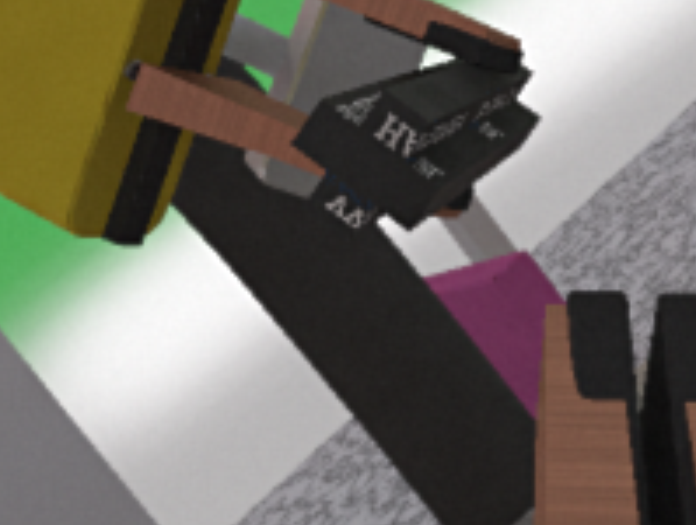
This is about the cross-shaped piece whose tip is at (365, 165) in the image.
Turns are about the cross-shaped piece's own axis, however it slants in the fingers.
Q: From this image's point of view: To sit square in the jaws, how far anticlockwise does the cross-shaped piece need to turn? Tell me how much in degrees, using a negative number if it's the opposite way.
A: 16

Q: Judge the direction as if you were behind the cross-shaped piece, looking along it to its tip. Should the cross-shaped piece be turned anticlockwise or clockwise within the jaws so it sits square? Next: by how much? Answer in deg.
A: 16 degrees clockwise

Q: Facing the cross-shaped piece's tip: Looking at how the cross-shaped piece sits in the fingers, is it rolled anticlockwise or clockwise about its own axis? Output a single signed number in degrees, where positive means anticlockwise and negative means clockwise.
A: -16

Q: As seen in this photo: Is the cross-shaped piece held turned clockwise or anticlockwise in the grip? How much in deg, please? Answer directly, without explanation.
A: 16 degrees clockwise
